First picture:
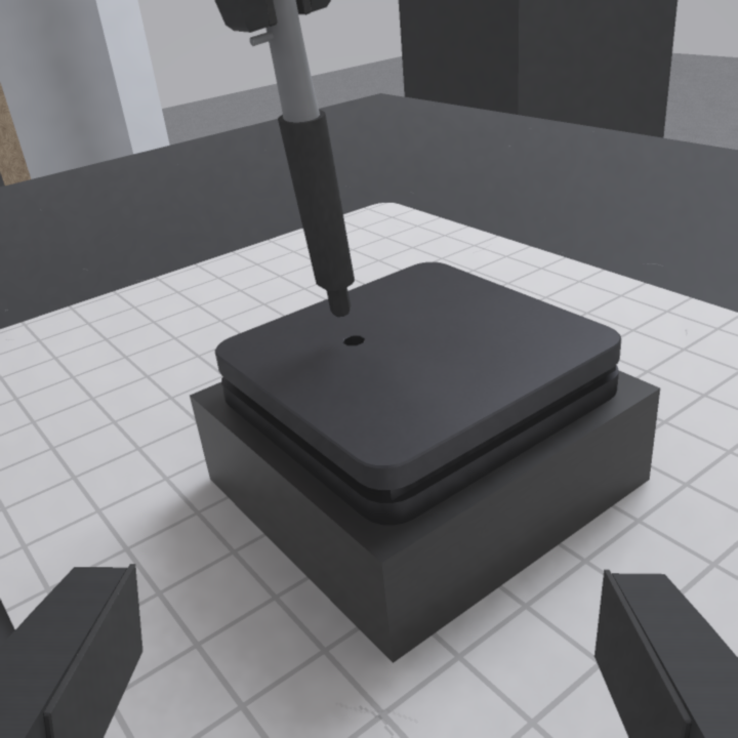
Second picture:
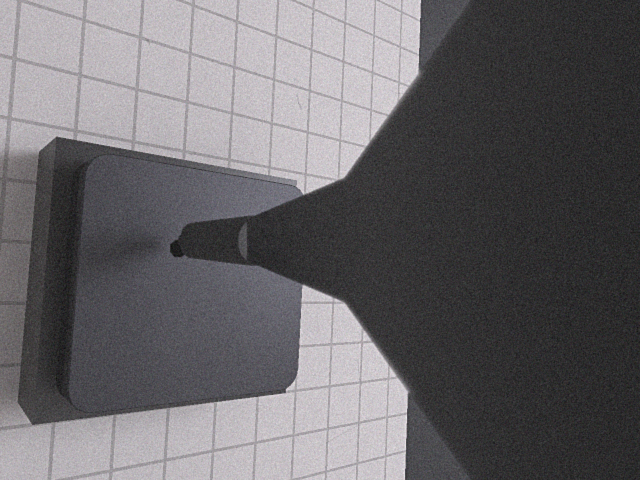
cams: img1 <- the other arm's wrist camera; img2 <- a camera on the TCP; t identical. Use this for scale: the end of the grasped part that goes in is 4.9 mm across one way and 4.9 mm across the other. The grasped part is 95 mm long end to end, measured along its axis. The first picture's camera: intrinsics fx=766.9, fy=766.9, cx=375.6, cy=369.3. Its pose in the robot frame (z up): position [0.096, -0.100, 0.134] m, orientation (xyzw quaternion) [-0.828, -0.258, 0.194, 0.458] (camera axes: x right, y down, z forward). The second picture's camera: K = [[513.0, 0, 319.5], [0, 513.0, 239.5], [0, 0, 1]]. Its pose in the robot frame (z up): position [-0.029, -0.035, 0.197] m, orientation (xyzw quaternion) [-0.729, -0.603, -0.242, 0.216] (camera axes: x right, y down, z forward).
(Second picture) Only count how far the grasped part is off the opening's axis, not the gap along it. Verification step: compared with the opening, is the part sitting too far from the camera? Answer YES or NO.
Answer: NO
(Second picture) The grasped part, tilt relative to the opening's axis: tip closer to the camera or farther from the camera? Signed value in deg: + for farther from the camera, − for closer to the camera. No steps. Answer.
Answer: 6
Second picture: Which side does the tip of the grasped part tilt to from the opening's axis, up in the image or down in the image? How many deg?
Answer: Up, 1°
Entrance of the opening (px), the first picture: (353, 340)
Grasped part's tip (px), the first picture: (341, 312)
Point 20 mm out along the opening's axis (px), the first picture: (345, 266)
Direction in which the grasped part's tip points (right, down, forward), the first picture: [0.15, 0.80, 0.57]
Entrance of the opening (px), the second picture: (178, 248)
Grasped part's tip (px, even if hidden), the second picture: (185, 240)
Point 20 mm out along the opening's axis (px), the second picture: (206, 247)
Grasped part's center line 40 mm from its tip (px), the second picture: (237, 240)
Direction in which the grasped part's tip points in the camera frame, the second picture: [-0.53, 0.00, 0.85]
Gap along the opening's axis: 7.4 mm
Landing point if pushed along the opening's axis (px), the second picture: (175, 241)
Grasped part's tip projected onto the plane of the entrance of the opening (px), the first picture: (344, 339)
